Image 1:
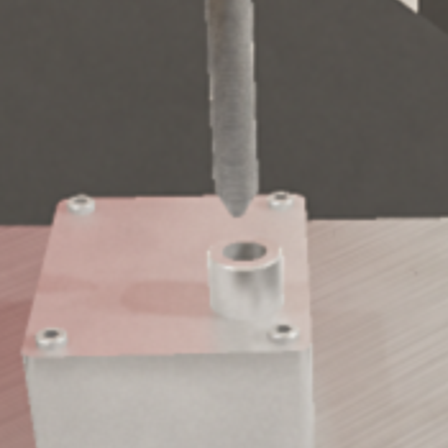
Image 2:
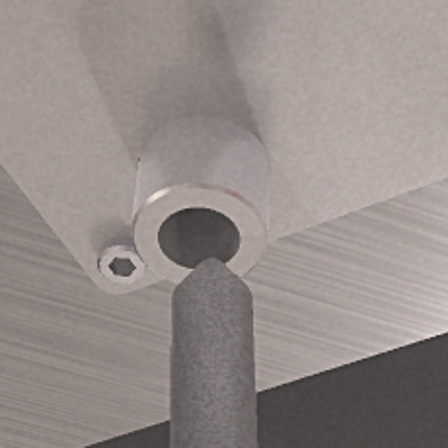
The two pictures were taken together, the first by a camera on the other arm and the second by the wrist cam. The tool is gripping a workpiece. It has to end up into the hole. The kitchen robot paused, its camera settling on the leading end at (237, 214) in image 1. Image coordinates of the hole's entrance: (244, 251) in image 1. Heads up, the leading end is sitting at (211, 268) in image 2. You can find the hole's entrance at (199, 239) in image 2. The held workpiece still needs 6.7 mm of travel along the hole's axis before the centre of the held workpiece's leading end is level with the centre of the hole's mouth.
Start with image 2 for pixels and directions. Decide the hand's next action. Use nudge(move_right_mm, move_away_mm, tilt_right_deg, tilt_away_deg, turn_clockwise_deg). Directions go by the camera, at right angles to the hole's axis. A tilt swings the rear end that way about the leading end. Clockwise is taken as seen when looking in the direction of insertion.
nudge(-1.6, 2.3, -3, 1, 0)
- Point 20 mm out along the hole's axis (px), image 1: (239, 155)
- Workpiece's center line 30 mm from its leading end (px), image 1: (231, 61)
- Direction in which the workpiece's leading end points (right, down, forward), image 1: [-0.01, 0.83, 0.56]
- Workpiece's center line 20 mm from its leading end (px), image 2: (213, 409)
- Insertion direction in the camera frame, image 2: [0.05, -0.81, 0.58]
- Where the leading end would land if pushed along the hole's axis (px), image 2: (214, 224)
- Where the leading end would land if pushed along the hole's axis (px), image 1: (238, 245)
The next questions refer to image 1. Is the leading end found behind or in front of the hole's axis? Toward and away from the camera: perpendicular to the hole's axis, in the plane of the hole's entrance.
Behind
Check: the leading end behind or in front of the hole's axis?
Behind
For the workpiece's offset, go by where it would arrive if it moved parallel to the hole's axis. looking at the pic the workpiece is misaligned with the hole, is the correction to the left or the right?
to the right
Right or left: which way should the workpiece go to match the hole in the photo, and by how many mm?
Right, 1 mm
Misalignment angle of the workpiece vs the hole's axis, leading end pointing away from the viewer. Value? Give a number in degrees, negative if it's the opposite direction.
-3
